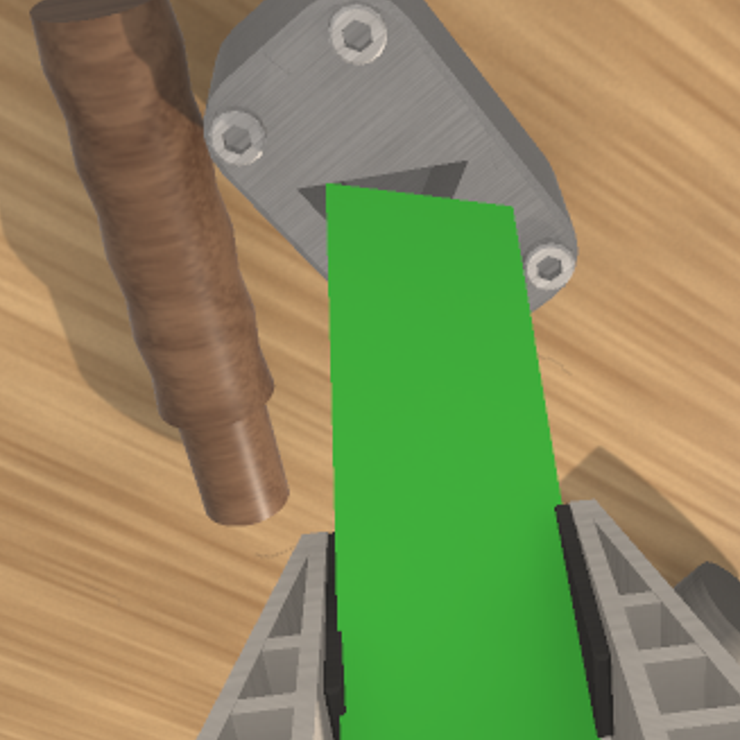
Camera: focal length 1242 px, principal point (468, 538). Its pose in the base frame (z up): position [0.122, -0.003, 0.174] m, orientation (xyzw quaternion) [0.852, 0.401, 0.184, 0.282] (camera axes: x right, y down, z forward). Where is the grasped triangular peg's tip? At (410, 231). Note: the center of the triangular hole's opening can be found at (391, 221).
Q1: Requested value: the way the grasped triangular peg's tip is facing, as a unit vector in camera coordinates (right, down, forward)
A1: [-0.09, -0.80, 0.59]
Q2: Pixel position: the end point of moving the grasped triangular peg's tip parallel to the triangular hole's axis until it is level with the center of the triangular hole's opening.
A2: (404, 183)
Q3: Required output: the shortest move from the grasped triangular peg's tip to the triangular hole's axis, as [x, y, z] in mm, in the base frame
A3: [2.8, -4.6, 0.0]
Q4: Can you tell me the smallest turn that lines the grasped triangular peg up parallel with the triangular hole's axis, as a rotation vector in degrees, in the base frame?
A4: [-9, -11, 0]
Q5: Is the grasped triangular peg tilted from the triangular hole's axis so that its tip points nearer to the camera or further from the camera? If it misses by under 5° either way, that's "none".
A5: nearer
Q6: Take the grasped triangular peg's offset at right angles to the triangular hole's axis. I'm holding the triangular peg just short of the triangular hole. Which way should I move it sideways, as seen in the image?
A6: Left.
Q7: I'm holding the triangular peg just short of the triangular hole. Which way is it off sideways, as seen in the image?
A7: Right.
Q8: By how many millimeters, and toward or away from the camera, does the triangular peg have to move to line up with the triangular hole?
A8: 4.9 mm away from the camera.
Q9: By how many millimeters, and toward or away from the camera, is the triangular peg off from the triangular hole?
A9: 4.9 mm toward the camera.
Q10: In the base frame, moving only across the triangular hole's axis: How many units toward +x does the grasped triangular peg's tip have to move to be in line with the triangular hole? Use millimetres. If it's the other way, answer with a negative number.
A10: 2.8
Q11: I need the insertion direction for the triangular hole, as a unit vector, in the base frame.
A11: [0.00, 0.00, -1.00]
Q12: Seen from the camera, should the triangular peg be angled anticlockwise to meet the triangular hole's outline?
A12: Yes
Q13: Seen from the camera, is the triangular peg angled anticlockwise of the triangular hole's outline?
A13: No
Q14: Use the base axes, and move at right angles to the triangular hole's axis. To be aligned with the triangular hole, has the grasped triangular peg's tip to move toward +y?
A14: no
